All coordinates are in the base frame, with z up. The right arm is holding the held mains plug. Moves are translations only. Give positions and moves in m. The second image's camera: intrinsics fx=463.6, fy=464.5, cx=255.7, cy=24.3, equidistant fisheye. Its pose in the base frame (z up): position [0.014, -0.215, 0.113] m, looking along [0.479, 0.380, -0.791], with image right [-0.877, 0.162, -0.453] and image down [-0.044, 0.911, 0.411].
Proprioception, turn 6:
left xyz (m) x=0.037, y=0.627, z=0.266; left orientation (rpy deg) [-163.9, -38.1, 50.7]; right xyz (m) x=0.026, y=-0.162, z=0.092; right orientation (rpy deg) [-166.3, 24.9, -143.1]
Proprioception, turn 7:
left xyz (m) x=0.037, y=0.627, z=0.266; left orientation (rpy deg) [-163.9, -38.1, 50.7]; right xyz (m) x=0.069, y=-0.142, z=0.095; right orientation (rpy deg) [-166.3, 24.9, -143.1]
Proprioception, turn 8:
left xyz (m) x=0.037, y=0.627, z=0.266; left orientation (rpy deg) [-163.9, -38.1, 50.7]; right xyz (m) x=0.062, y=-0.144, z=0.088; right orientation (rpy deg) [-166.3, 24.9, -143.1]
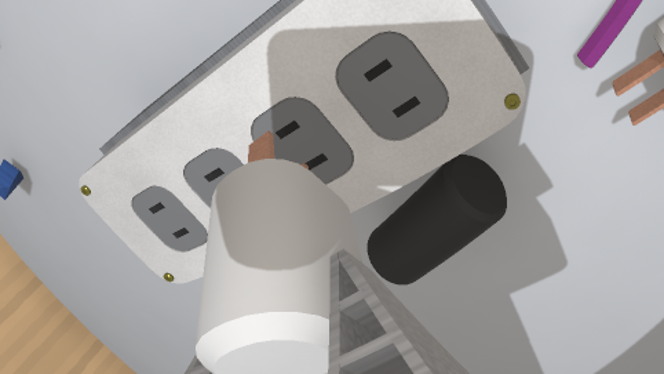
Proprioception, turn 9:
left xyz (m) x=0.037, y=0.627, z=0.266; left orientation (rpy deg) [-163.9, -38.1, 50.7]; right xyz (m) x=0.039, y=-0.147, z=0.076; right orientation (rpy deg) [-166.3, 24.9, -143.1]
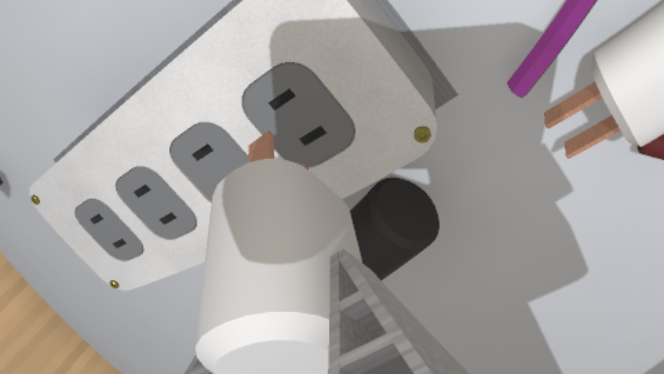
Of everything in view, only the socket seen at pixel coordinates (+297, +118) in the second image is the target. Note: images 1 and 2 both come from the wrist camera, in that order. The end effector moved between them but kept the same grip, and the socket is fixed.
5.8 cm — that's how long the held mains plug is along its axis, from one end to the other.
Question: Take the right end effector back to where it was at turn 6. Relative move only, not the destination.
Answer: x=-0.013, y=-0.015, z=0.016
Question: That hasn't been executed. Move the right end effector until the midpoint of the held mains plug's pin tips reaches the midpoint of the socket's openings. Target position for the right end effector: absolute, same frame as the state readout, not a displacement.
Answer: x=0.040, y=-0.148, z=0.062
